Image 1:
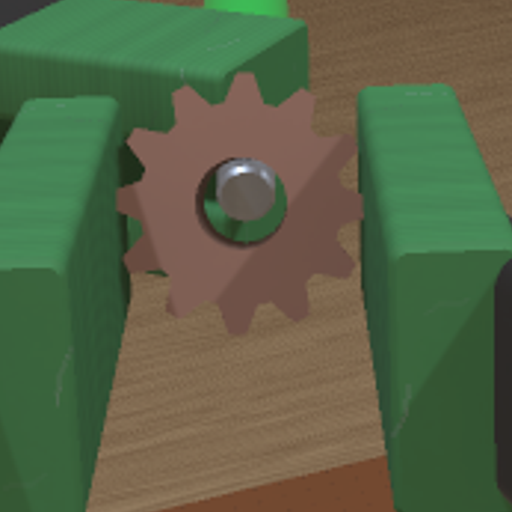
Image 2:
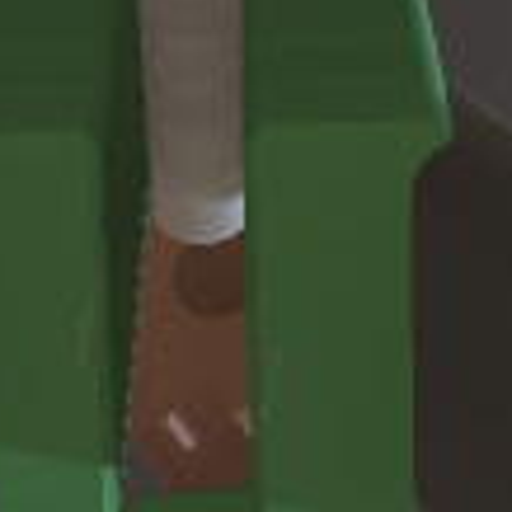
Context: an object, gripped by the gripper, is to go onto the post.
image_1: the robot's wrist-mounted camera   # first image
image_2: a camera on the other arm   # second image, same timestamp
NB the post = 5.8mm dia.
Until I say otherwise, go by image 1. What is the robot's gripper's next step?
Swing the object's tail end 22 degrees away from the camera, pivoting on its leading end. Shift the object 1.5 mm away from the camera. Then push it straight on.

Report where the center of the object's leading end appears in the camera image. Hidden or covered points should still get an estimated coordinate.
[245, 200]

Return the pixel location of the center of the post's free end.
[246, 195]

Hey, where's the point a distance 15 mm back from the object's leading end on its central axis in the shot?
[241, 203]

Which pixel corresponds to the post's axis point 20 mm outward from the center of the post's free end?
[246, 284]

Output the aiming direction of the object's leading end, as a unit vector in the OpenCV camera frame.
[-0.02, 0.07, 1.00]

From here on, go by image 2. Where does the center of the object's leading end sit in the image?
[231, 263]

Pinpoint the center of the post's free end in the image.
[202, 210]

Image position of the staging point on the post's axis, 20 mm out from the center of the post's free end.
[213, 416]

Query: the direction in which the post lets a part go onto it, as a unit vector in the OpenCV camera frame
[0.00, -0.75, -0.66]

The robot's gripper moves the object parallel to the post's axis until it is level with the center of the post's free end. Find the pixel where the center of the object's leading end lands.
[229, 210]

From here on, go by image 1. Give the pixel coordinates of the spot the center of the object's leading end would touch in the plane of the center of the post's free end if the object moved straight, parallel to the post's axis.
[245, 180]

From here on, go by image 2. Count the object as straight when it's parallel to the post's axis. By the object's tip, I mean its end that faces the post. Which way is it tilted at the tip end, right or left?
left

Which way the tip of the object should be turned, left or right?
It should be turned to the right.
